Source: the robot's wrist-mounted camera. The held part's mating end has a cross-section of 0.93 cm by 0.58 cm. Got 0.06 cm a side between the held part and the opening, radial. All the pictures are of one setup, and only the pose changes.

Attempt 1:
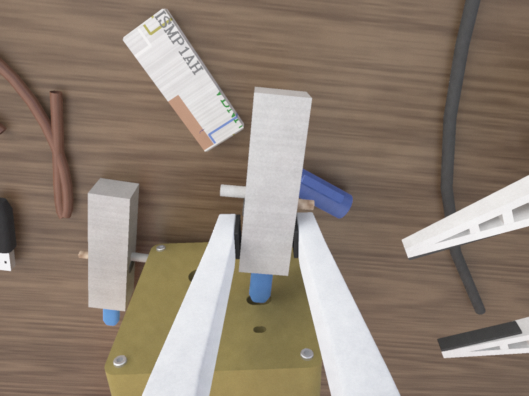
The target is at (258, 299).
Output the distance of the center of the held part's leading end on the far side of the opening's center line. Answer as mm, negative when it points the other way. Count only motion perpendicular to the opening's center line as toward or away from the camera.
-2
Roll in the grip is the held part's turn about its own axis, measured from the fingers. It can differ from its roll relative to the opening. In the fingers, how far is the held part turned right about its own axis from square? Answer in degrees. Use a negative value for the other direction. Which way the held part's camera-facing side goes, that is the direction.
0
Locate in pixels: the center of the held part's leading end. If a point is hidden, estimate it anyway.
(259, 299)
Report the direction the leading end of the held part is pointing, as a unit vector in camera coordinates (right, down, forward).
[-0.10, 0.93, 0.35]

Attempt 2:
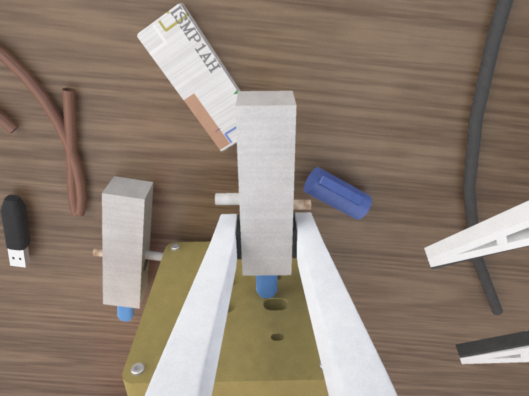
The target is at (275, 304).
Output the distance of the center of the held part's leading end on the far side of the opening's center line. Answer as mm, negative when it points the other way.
6
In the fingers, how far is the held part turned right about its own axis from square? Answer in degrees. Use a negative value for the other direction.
0
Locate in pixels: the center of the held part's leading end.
(266, 295)
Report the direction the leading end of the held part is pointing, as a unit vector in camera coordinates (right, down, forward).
[0.01, 0.88, 0.48]

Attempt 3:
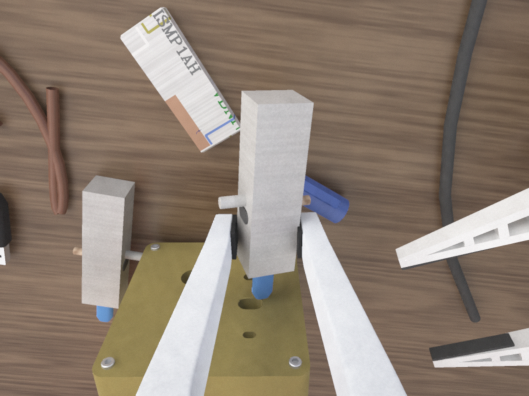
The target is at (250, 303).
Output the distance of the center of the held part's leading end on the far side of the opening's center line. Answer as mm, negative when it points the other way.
3
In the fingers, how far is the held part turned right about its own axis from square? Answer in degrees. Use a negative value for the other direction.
19
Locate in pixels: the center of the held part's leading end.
(261, 296)
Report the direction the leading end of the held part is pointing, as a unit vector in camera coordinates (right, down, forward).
[-0.06, 0.89, 0.46]

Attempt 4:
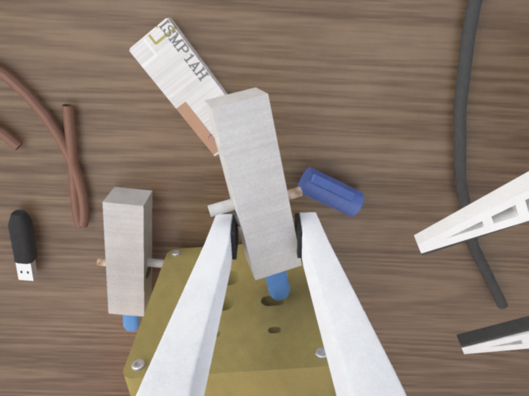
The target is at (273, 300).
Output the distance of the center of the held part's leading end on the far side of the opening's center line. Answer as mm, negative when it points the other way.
0
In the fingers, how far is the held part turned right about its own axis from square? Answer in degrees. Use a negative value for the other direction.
14
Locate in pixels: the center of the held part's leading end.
(280, 296)
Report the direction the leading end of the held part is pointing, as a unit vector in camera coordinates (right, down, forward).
[0.20, 0.89, 0.41]

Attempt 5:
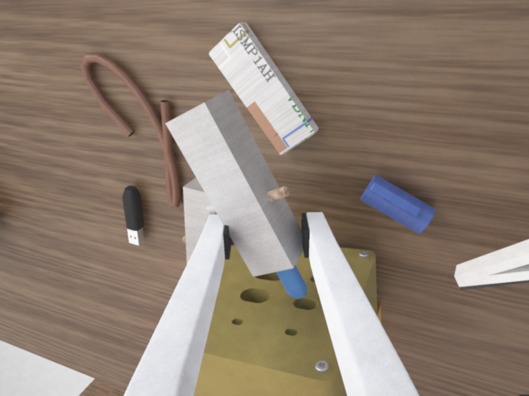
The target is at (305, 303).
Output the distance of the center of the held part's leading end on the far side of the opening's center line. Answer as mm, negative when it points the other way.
-3
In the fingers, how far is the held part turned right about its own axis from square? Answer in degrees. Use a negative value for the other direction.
-26
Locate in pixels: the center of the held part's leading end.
(300, 295)
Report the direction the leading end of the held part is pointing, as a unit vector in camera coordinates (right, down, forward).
[0.45, 0.85, 0.25]

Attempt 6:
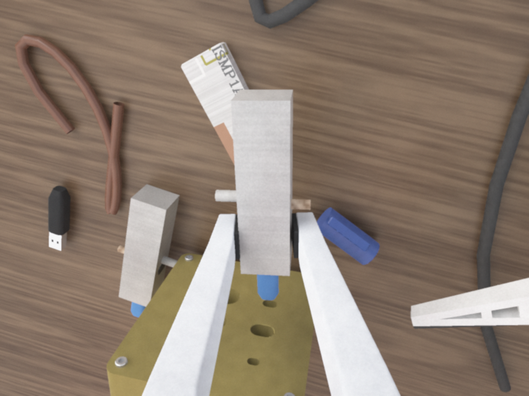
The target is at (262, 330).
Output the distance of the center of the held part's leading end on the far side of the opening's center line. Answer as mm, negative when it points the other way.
2
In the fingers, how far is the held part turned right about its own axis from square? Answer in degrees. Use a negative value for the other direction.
-7
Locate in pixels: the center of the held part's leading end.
(268, 297)
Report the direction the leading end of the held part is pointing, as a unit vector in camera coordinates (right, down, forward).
[0.02, 0.90, 0.43]

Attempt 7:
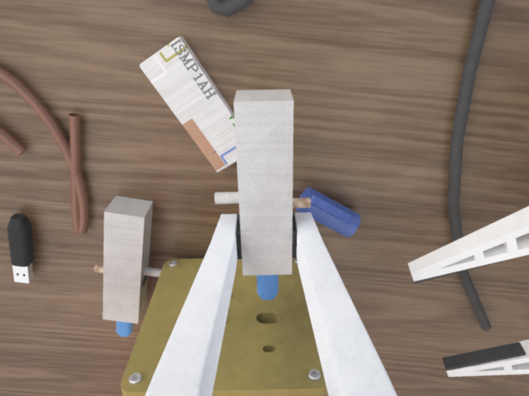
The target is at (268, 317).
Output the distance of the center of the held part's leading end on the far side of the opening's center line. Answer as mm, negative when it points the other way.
0
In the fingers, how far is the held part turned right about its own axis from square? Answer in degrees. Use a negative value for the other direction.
0
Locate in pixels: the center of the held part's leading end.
(267, 297)
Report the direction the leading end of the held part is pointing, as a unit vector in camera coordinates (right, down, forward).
[0.02, 0.90, 0.44]

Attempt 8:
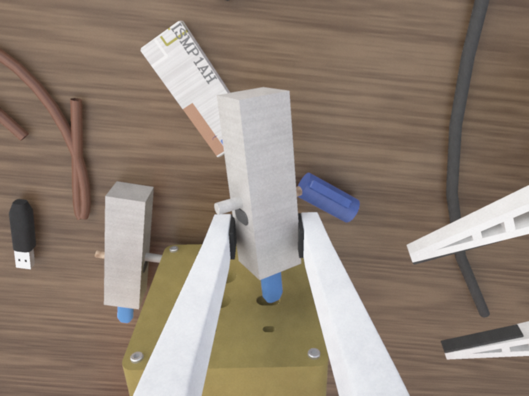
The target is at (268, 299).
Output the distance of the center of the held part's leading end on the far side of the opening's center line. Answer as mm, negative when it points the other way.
-7
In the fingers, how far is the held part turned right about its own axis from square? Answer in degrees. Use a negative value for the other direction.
30
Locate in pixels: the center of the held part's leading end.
(273, 299)
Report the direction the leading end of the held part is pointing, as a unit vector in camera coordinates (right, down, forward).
[0.09, 0.92, 0.38]
